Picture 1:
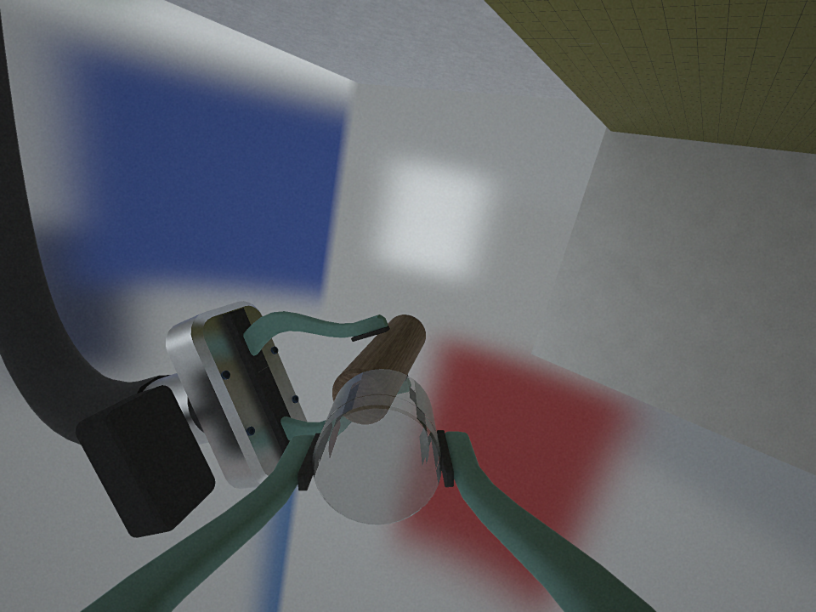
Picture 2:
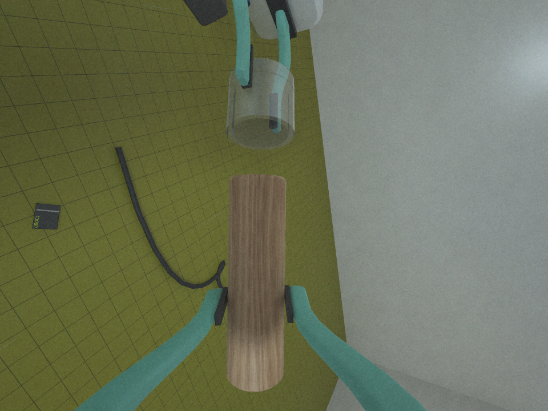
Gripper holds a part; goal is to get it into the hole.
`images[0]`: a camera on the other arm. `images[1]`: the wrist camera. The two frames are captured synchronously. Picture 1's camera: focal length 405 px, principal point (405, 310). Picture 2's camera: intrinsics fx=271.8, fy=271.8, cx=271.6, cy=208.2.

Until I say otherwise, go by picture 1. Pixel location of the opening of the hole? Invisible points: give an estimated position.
(382, 417)
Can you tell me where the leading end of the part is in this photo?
(359, 398)
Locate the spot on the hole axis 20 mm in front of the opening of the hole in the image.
(384, 394)
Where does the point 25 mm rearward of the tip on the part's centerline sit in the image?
(378, 372)
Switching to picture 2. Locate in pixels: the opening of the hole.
(260, 134)
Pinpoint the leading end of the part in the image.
(257, 177)
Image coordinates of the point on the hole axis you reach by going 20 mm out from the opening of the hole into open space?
(259, 174)
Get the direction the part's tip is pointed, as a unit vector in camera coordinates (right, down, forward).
[0.01, -1.00, 0.00]
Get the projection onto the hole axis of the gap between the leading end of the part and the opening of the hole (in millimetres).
25.4
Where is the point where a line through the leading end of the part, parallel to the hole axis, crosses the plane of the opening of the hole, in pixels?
(259, 122)
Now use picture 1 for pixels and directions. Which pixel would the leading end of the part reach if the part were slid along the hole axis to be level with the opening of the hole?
(351, 428)
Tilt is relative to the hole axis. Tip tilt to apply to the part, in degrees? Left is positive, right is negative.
-12.1°
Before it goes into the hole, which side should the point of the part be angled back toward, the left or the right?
It should be angled back toward the right.
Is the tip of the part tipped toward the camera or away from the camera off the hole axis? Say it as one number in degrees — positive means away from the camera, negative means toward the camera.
7.7
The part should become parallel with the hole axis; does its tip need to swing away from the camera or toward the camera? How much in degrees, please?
7.7 deg toward
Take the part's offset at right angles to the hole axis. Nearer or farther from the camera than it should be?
farther
